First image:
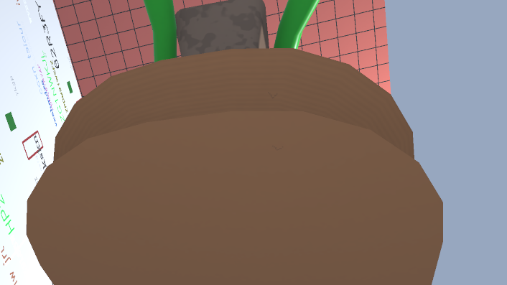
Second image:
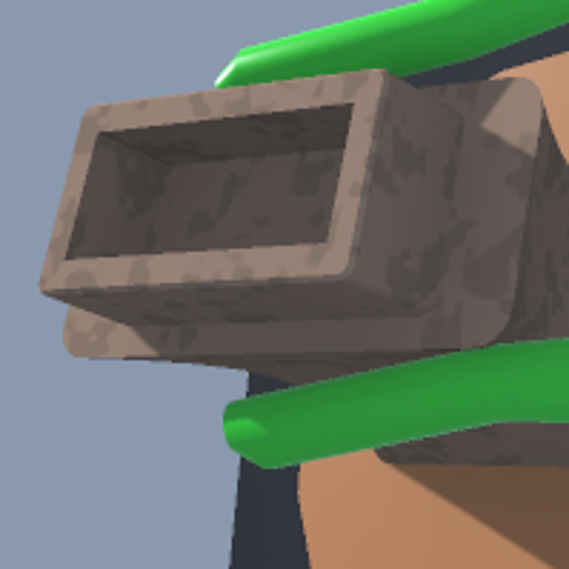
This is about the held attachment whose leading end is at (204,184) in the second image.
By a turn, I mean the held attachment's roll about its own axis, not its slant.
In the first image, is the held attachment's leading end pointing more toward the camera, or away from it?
away

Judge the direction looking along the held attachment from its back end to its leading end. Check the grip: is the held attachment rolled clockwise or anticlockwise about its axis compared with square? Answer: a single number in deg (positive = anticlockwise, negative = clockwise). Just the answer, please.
13
